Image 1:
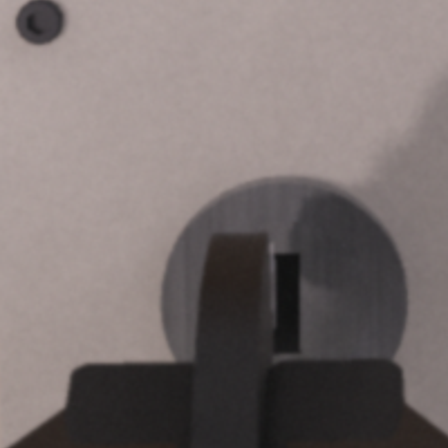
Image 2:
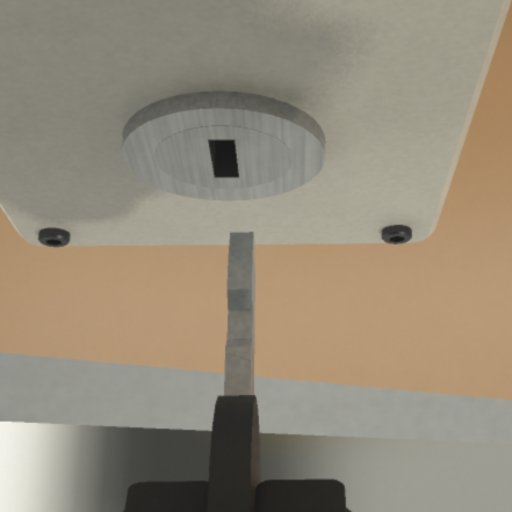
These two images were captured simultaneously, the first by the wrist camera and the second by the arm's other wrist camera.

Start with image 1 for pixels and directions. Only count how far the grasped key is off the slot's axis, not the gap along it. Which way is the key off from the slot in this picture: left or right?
left
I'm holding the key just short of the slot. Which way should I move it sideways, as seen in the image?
Right.
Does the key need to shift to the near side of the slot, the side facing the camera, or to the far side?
far
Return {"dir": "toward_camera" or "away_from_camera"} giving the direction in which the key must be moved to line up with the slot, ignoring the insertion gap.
{"dir": "away_from_camera"}
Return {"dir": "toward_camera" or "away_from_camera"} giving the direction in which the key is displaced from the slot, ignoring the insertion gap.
{"dir": "toward_camera"}
